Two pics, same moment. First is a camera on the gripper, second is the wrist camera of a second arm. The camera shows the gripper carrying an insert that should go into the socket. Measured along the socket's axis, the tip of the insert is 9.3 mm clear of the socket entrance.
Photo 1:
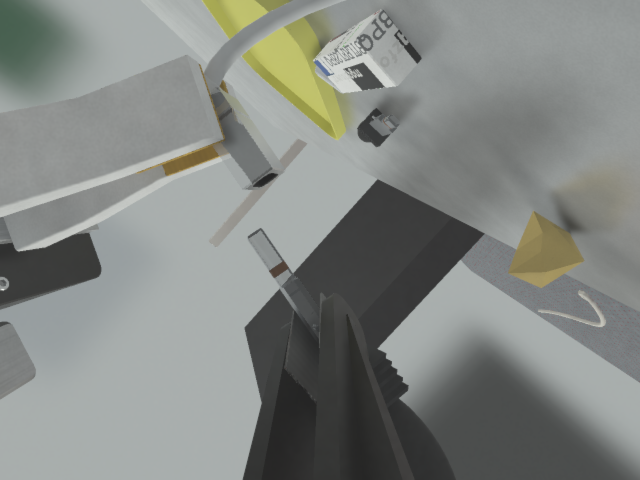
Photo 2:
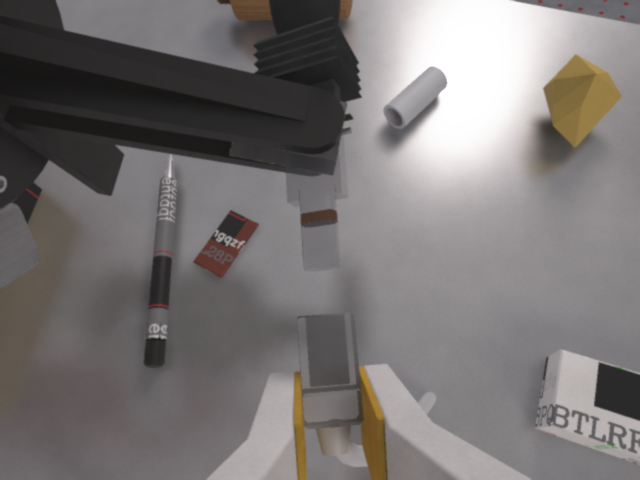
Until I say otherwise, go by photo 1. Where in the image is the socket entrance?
(265, 180)
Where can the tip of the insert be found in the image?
(254, 233)
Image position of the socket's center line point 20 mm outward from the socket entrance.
(310, 245)
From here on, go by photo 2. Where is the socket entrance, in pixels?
(324, 315)
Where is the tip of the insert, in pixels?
(322, 269)
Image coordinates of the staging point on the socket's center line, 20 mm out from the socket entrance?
(318, 232)
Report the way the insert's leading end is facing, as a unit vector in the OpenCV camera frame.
[0.06, 0.98, -0.21]
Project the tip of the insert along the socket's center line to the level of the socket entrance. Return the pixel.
(325, 312)
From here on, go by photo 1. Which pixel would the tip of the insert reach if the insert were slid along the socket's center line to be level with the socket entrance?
(233, 203)
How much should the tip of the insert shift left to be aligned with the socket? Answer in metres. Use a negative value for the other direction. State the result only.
-0.0102
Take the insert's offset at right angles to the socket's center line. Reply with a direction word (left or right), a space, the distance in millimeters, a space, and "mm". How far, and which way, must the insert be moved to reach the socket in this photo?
right 10.2 mm
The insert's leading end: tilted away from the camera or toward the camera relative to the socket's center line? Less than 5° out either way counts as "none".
none
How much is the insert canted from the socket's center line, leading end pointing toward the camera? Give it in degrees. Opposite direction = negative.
1
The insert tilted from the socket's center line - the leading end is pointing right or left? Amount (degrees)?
0°
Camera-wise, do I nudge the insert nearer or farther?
nearer
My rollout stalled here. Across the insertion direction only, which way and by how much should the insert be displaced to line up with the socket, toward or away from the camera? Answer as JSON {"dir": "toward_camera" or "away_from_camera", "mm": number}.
{"dir": "toward_camera", "mm": 2.7}
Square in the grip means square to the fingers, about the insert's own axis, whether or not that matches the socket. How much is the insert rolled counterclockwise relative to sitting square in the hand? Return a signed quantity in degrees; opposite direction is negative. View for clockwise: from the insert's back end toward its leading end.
-24
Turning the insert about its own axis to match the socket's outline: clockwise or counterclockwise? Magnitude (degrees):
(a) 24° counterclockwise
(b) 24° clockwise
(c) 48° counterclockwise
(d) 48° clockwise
a
